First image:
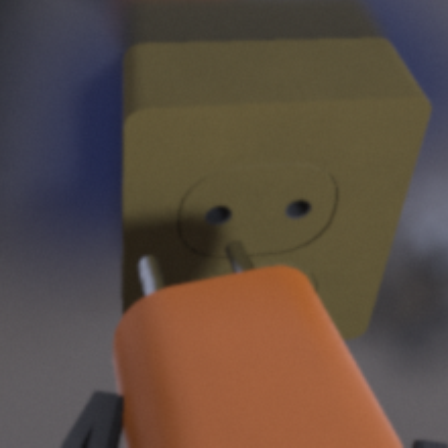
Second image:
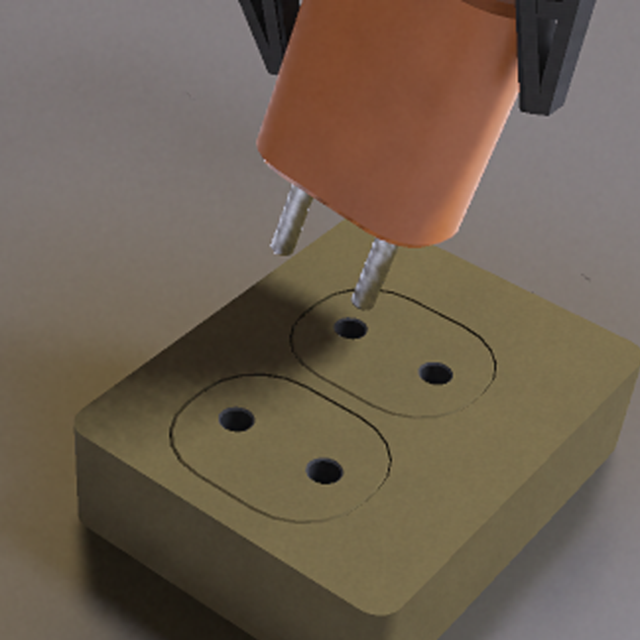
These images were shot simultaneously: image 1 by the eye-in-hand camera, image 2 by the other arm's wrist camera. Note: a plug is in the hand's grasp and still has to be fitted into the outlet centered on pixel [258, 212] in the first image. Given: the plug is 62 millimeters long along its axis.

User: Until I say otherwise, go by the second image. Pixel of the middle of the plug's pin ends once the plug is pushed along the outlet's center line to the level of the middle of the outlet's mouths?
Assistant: [317, 315]
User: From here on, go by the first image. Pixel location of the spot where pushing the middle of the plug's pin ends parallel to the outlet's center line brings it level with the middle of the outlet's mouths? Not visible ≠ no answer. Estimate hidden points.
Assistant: [188, 221]
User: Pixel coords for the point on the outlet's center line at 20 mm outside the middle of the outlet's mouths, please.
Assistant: [278, 292]
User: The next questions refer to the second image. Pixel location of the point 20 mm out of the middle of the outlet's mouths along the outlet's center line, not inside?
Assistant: [406, 261]
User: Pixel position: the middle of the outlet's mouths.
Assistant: [392, 350]
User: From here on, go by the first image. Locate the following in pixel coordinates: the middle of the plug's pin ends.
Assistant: [192, 254]
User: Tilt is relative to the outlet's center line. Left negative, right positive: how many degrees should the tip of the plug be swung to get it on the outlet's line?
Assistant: 9.7°
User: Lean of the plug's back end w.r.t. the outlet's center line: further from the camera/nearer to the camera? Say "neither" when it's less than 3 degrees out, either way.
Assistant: Nearer
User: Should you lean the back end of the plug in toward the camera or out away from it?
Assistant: away
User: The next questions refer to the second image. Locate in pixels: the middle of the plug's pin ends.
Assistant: [320, 277]
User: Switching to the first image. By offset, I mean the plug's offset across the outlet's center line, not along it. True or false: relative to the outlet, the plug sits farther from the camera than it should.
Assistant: False
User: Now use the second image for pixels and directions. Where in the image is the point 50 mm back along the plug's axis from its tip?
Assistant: [418, 23]
